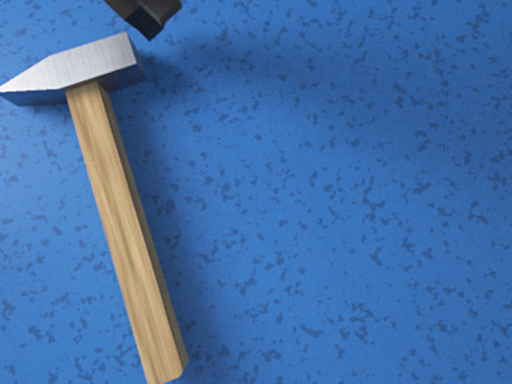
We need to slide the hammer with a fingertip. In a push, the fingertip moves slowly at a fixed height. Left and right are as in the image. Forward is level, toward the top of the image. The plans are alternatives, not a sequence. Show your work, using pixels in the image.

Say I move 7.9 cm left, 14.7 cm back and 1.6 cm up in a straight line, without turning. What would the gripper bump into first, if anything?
Path of the gripper's tip: (152, 32) to (16, 222)
Height above the table: 1.2 cm to 2.7 cm
After 0.7 cm, a finger hits the hammer at (126, 31).
Answer: The hammer

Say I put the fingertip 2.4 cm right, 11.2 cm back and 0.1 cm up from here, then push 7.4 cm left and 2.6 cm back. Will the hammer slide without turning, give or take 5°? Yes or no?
Center of mass: (90, 91)
Path: (178, 175) to (72, 211)
Looking along the push, its line passes 8.3 cm left of the center of mass.
Pushing on the left turns it clockwise.
Answer: No

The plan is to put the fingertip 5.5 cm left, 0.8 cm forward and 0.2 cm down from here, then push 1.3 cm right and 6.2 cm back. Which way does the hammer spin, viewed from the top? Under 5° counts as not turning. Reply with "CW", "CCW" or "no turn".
Center of mass: (90, 91)
Path: (83, 25) to (94, 101)
Looking along the push, its line passes 0.1 cm left of the center of mass.
That leaves almost no lever to turn it.
Answer: no turn
